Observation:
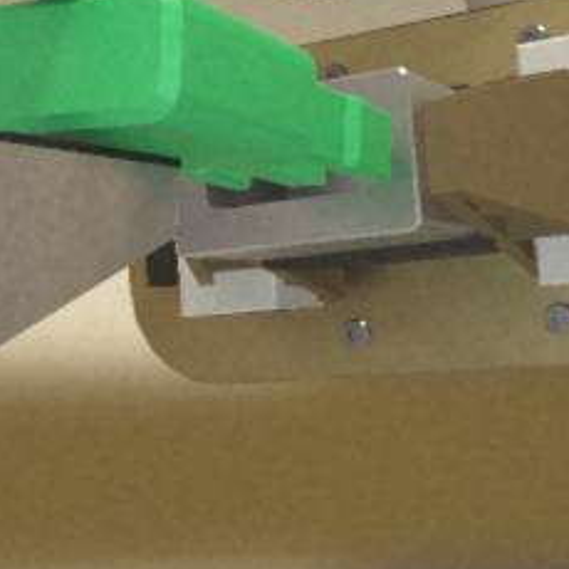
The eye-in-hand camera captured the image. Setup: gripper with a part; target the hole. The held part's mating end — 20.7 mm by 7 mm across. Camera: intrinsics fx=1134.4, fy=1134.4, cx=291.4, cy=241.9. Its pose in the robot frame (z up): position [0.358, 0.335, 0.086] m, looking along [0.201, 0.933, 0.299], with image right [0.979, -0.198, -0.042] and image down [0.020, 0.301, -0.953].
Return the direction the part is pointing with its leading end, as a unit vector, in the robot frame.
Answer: [0.65, 0.74, 0.16]
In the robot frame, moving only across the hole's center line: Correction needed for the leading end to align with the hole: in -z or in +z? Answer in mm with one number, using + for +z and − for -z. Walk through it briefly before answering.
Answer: Move down in the image ≈ 2.0 mm, along [-0.15, 0.40, -0.90]
Move away from the camera ≈ 8.3 mm, along [-0.77, 0.53, 0.36]
z: 2.0 × -0.9 + 8.3 × 0.36 = 1.2 mm
So: 1.2
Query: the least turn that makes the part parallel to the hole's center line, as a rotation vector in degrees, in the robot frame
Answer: [3, -3, 1]
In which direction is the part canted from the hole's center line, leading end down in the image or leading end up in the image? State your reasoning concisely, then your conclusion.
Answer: Leading end at x=310, y=153
30 mm back along its center line: x=139, y=96
If it were straight, that would be at x=149, y=119
The difference has a component of 20.1 px up in the image
At about 12.25 px/mm, that's 20.1 / 12.25 = 1.6 mm
Its rear end leans asin(1.6 / 30) = 3° that way, so its leading end points down in the image
So: Down
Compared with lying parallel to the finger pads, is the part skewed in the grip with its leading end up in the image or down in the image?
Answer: Down
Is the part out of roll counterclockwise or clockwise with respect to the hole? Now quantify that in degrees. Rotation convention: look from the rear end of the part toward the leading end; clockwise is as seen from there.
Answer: Clockwise, 5°
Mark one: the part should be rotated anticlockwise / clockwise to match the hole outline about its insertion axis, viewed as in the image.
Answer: anticlockwise
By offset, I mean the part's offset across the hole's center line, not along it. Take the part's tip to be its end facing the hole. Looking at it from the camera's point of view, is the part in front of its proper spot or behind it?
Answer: front
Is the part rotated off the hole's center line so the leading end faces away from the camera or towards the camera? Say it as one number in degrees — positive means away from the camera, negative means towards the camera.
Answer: -3
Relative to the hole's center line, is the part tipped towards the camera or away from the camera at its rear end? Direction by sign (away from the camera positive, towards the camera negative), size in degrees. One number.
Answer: 3
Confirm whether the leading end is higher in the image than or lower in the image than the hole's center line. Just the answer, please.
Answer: Higher
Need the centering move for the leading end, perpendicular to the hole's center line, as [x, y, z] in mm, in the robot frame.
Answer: [-6.6, 5.1, 1.2]
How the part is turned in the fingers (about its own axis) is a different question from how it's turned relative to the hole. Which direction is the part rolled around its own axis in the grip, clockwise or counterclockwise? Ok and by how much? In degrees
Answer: 0°
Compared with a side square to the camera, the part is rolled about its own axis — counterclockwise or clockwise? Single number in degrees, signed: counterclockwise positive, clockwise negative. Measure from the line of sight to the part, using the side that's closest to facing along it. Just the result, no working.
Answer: 19
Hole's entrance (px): x=284, y=166
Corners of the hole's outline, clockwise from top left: x=202, y=145, x=366, y=118, x=372, y=188, x=208, y=211
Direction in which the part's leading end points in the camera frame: [0.48, 0.09, 0.87]
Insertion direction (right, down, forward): [0.45, 0.02, 0.89]
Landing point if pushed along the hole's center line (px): x=351, y=162
